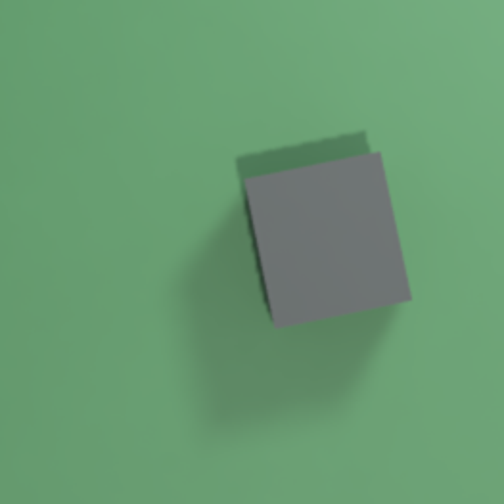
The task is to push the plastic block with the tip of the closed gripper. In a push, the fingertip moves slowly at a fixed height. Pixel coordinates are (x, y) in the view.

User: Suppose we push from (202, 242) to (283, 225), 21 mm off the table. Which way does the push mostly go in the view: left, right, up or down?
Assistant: right

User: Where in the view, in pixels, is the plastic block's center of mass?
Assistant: (326, 242)

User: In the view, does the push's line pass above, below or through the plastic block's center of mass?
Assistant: Above it

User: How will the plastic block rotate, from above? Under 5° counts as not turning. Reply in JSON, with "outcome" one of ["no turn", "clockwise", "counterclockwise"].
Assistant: {"outcome": "clockwise"}
